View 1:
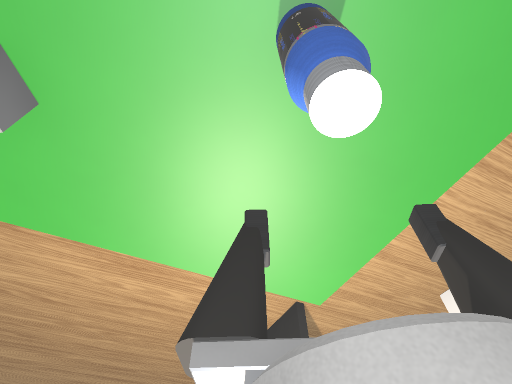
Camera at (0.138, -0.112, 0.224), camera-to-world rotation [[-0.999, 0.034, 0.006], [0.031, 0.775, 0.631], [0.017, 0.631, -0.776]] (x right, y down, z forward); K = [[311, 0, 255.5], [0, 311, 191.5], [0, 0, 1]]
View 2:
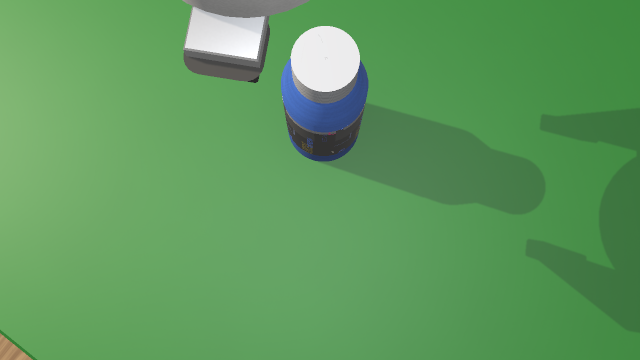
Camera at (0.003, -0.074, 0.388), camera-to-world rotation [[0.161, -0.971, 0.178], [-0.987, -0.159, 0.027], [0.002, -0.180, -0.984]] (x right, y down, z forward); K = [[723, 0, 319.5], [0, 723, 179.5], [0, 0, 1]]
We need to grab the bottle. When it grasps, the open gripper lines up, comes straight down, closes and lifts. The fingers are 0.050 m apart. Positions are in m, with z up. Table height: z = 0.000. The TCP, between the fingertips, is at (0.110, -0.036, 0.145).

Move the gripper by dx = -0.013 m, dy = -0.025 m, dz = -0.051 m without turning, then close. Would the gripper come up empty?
No
